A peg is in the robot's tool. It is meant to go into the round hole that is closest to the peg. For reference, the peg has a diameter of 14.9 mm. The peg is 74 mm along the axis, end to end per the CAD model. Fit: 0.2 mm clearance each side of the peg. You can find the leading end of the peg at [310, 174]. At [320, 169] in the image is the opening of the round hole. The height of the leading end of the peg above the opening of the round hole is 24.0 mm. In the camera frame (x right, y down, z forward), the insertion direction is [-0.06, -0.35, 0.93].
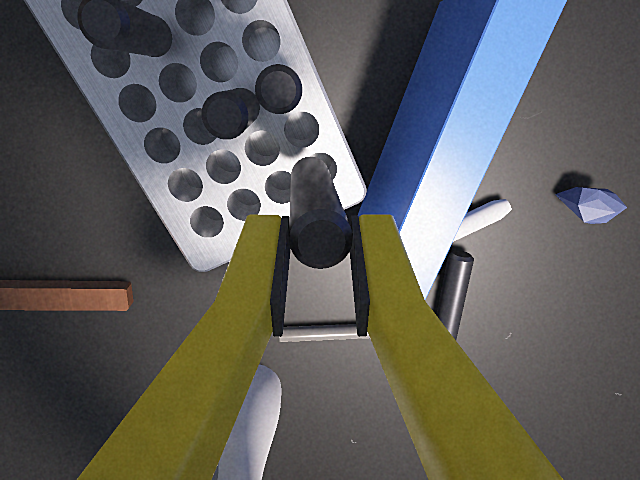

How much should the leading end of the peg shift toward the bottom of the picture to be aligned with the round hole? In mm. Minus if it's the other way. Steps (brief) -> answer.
Tip at [310, 174], round hole at [320, 169]
Gap along the axis ≈ 24.0 mm
Pushed straight in, it lands at [308, 163]
Its miss has a component of 6.3 px toward the top of the picture
Scale that way ≈ 2.25 px/mm
Offset = 6.3 / 2.25 = 2.8 mm
Answer: 2.8

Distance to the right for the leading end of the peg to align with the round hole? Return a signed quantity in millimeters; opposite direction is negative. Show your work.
Tip at [310, 174], round hole at [320, 169]
Gap along the axis ≈ 24.0 mm
Pushed straight in, it lands at [308, 163]
Its miss has a component of 12.1 px to the left
Scale that way ≈ 2.25 px/mm
Offset = 12.1 / 2.25 = 5.4 mm
Answer: 5.4
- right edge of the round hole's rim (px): [337, 169]
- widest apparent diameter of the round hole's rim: 34 px
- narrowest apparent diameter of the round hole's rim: 34 px
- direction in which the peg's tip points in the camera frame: [-0.06, -0.35, 0.93]
